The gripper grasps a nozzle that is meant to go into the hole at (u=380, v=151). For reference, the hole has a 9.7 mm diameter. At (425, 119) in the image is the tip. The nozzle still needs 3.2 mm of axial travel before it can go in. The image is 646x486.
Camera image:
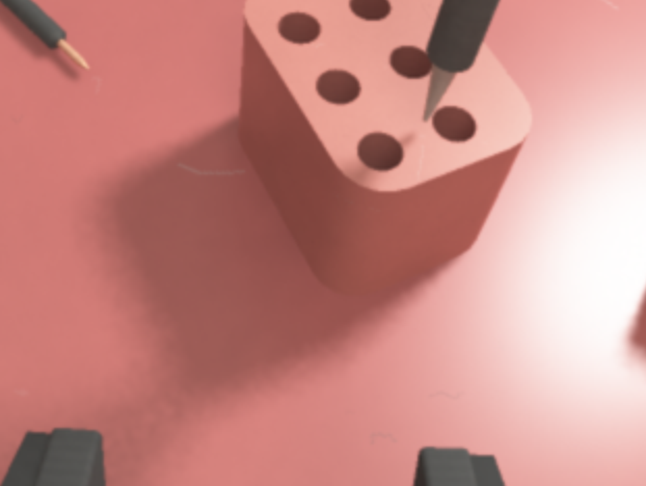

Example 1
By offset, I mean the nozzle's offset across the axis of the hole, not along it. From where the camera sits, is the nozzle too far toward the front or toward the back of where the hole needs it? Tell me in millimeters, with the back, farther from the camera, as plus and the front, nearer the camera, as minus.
+9 mm
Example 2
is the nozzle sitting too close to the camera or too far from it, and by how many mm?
too far from the camera, 9 mm
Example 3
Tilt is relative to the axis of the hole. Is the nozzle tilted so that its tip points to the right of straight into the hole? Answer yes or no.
no
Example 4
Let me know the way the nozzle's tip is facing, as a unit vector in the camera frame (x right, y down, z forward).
[-0.07, 0.43, 0.90]
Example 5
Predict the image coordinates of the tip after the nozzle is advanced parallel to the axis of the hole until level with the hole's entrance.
(422, 128)
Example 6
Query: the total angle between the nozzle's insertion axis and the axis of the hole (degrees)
2°
